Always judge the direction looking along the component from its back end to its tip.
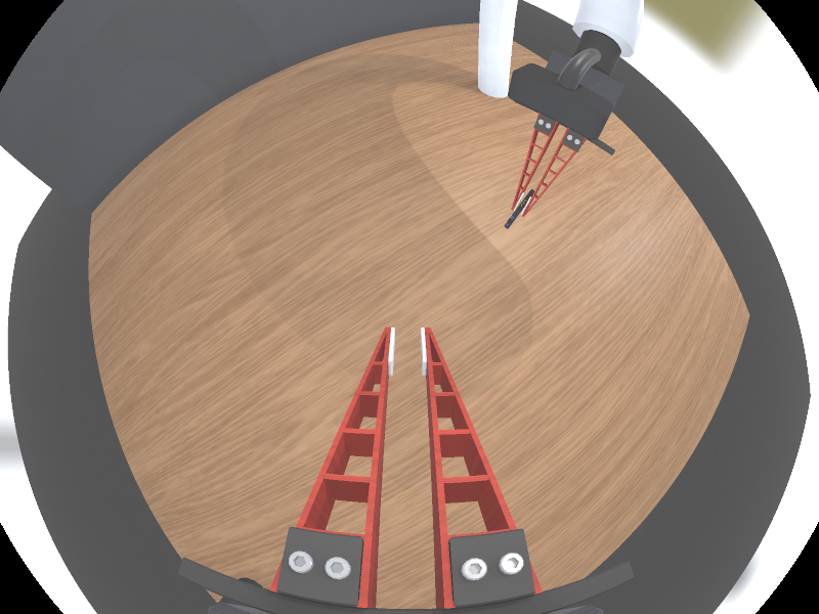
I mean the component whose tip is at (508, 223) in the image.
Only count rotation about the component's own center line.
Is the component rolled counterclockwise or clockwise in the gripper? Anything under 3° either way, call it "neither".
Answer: counterclockwise
